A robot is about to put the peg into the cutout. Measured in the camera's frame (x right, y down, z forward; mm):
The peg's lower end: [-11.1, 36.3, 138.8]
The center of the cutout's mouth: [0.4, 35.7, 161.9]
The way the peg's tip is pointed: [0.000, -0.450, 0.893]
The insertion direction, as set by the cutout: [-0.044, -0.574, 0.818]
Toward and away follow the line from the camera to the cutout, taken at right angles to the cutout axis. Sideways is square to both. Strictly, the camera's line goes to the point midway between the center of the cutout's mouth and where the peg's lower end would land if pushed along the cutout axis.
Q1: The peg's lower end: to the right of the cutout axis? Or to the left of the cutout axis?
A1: Left
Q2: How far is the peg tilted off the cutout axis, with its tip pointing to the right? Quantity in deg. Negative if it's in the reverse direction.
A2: 3
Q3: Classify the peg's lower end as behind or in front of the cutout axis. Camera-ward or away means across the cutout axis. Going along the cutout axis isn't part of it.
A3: In front
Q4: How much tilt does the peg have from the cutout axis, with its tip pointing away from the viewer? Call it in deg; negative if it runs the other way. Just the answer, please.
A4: 8
